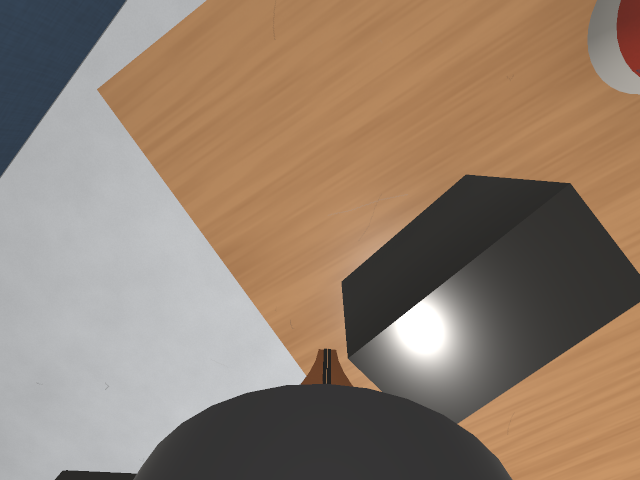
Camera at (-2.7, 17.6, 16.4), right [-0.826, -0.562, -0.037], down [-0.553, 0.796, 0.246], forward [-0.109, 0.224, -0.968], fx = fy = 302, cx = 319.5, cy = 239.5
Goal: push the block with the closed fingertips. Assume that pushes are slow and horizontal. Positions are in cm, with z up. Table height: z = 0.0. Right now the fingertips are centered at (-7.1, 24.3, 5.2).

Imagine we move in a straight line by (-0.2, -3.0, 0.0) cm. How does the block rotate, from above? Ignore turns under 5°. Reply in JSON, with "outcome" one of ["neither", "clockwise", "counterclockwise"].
{"outcome": "clockwise"}

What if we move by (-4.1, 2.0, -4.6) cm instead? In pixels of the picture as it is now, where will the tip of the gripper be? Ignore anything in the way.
(365, 368)
